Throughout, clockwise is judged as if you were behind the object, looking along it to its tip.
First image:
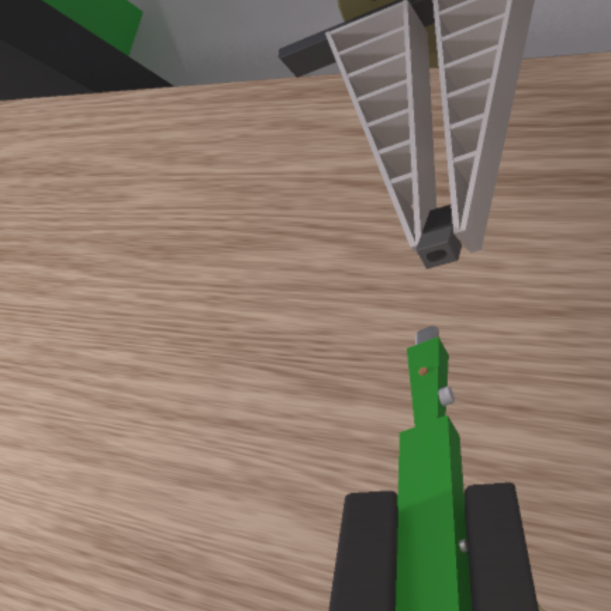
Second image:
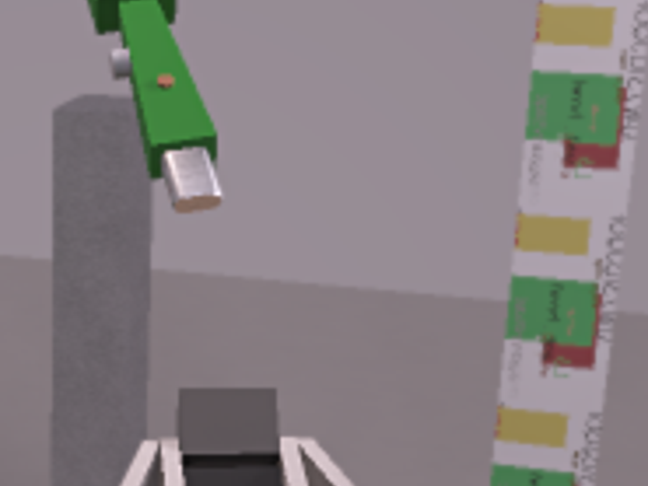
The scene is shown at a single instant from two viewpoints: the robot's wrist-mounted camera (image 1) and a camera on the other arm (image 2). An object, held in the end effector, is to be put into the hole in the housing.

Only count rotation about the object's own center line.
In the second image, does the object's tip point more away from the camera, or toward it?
toward
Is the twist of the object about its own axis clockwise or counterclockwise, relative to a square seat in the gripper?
counterclockwise
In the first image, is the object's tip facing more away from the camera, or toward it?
away
